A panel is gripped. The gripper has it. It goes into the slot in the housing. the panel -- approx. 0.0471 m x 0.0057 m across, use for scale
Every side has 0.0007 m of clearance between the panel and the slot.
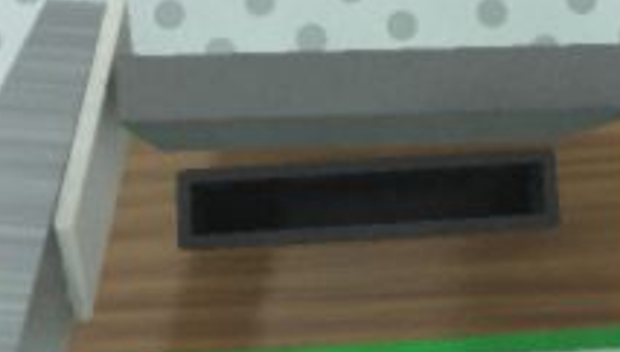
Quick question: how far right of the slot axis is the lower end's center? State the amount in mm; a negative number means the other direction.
-0.8

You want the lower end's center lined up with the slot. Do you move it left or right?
right

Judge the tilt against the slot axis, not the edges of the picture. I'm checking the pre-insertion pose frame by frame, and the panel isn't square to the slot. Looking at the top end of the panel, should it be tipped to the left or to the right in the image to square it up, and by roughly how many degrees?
To the left, about 3°

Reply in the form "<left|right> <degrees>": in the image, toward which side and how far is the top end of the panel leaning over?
right 3

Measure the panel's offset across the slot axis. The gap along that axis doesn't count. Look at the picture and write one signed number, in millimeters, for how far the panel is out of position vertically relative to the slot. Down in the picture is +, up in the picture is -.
-7.9 mm

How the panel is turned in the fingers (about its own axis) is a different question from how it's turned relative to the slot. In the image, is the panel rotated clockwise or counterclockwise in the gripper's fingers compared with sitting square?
counterclockwise

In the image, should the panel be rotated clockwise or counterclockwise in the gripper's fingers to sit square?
clockwise

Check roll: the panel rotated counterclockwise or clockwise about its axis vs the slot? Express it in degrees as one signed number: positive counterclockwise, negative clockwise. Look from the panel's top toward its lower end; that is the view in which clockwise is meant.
-1

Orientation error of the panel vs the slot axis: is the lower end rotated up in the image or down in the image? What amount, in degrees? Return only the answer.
up, 1 degree

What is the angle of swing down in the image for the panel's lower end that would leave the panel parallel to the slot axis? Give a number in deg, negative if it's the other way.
1
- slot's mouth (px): [367, 198]
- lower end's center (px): [361, 122]
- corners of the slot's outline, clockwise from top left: [189, 182], [542, 161], [546, 213], [191, 235]
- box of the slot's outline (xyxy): [189, 161, 546, 235]
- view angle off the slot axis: 2 degrees

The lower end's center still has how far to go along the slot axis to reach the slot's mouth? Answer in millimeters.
Unclear from nearly end-on: about 25 to 47 mm. A look from the side would help.
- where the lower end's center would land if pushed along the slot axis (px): [362, 139]
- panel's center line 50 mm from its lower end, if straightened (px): [357, 76]
